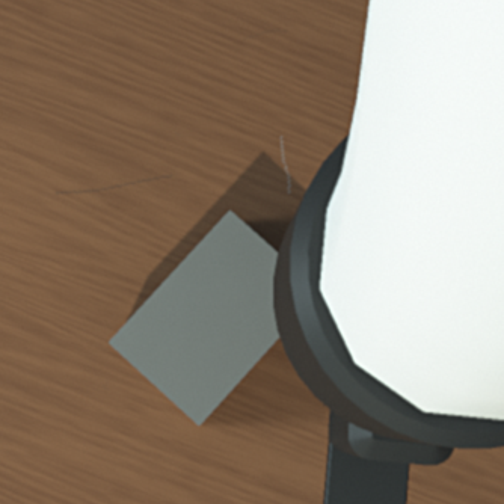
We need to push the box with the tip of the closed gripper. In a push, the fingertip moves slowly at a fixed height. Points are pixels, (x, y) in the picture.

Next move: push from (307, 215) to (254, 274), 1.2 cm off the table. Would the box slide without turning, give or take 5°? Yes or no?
Yes
